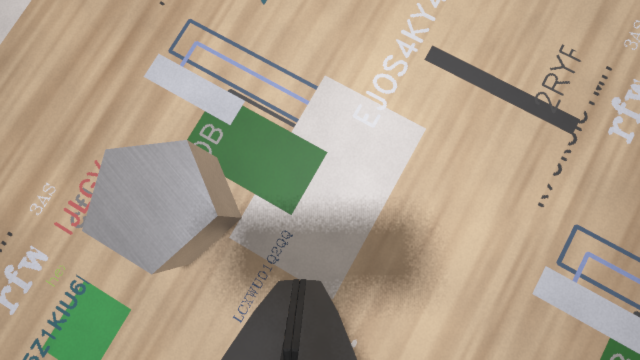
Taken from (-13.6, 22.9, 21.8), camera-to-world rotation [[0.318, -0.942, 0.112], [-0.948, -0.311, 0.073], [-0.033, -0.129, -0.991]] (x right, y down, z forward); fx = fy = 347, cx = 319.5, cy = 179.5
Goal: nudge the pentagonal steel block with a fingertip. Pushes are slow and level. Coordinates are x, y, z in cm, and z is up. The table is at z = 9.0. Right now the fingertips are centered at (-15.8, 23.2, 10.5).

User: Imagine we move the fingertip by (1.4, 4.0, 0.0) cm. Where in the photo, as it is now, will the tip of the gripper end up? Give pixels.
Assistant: (199, 205)

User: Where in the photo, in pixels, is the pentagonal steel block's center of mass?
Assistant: (170, 203)

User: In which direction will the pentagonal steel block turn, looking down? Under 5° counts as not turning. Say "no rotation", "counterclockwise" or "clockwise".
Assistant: counterclockwise

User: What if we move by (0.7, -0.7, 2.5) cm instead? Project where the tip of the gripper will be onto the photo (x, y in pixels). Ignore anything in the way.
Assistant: (327, 286)

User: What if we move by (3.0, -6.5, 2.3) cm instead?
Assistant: (582, 275)
